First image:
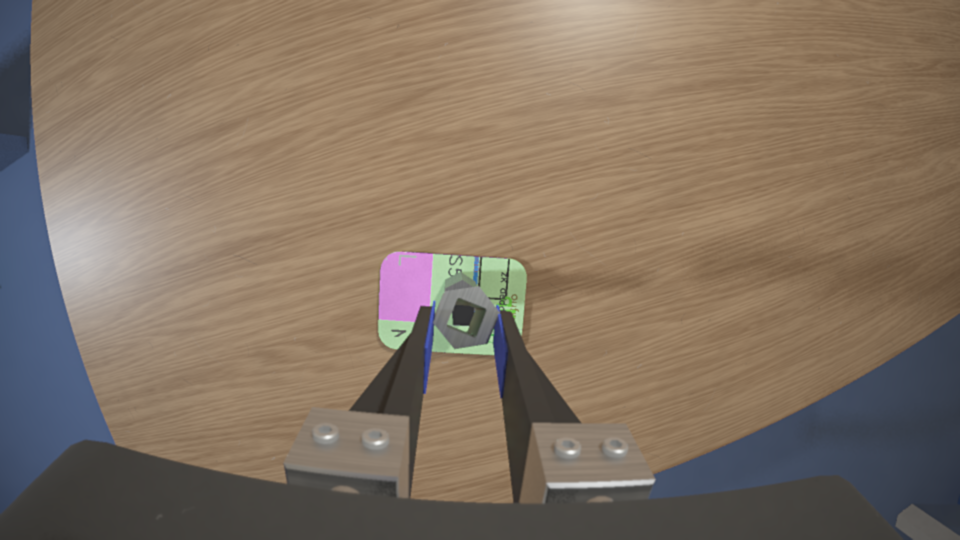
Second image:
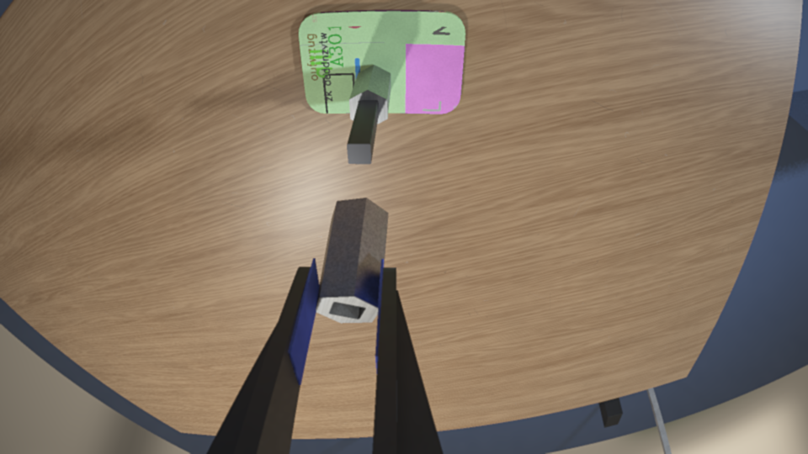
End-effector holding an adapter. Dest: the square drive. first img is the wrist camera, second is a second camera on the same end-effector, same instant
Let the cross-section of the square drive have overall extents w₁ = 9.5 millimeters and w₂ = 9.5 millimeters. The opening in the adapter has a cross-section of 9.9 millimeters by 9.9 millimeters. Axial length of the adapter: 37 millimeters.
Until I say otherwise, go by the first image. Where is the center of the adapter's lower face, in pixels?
(459, 315)
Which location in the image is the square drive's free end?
(463, 315)
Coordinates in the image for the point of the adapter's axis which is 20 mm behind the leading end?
(463, 316)
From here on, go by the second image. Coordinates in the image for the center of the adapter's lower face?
(359, 215)
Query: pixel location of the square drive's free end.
(359, 154)
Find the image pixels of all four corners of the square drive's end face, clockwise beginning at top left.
(346, 144), (370, 144), (371, 164), (348, 164)
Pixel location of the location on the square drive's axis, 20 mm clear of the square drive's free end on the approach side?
(353, 183)
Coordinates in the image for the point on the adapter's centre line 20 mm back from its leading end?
(352, 264)
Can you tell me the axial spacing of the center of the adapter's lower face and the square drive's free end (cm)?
3.0
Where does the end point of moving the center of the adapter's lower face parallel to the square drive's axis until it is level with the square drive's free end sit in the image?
(367, 167)
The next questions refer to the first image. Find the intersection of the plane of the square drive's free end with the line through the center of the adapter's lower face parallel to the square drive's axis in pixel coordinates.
(458, 301)
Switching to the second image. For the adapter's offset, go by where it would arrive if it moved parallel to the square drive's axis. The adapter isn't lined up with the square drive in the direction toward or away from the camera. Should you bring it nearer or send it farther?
Nearer
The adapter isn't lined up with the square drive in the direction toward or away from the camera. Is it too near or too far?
Too far
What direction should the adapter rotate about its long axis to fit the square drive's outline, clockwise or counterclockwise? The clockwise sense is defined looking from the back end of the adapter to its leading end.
counterclockwise
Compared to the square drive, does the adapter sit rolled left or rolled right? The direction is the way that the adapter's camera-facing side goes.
right
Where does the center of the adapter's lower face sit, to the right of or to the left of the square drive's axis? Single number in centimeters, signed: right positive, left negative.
+0.4
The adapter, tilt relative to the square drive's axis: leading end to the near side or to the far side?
near side
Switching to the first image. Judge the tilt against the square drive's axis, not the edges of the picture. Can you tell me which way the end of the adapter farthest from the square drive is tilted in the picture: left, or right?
Right
